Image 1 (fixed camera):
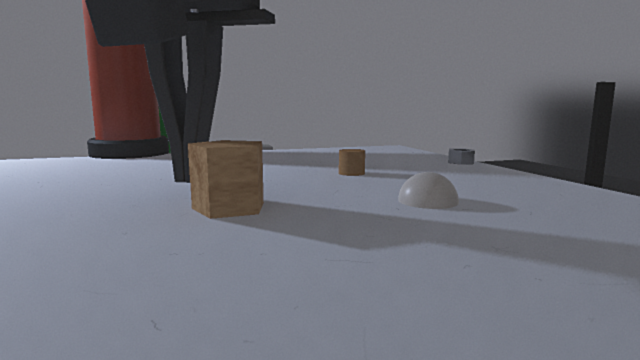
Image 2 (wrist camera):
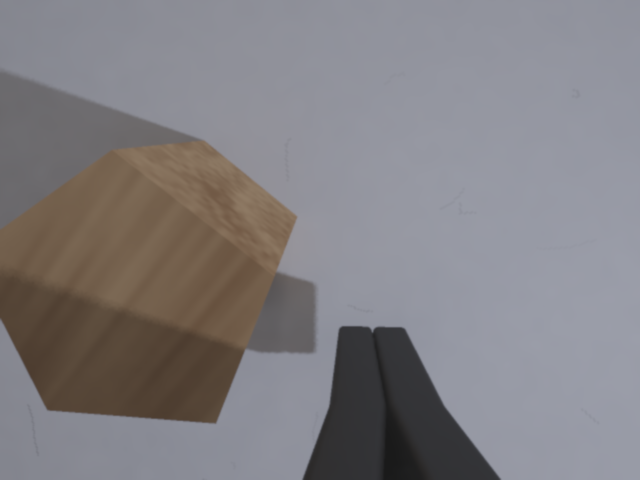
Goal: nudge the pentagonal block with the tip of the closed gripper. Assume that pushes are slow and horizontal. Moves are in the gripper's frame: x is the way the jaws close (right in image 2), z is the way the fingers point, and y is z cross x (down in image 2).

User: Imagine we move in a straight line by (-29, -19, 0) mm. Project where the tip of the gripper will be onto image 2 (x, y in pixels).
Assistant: (243, 285)

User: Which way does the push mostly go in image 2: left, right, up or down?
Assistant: left

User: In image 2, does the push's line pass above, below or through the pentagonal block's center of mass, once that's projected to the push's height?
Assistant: Through it

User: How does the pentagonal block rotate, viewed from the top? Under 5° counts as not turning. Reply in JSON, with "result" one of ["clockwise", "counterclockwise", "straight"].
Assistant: {"result": "straight"}
